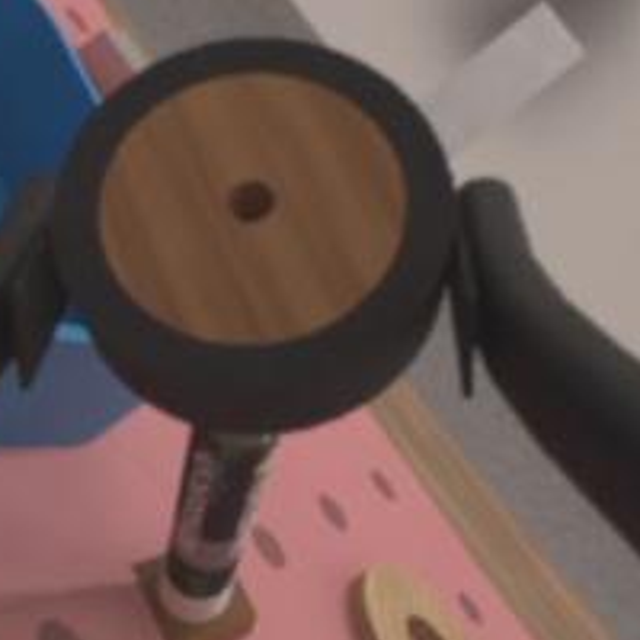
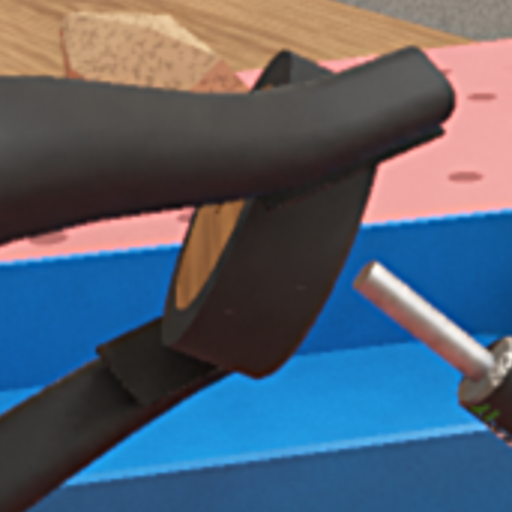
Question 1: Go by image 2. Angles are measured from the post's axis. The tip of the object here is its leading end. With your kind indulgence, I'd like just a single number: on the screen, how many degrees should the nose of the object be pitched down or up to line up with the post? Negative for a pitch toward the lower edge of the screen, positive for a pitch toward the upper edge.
-15°
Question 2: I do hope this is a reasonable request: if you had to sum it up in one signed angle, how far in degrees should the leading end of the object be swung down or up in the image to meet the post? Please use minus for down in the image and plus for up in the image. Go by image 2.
-15°
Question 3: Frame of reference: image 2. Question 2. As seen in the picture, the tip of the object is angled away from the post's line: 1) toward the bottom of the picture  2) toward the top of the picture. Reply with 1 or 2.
2
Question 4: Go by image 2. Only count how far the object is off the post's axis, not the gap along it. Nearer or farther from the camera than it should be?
farther
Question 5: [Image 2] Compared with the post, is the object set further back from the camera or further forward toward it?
Further back
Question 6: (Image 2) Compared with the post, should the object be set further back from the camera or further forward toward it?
Further forward
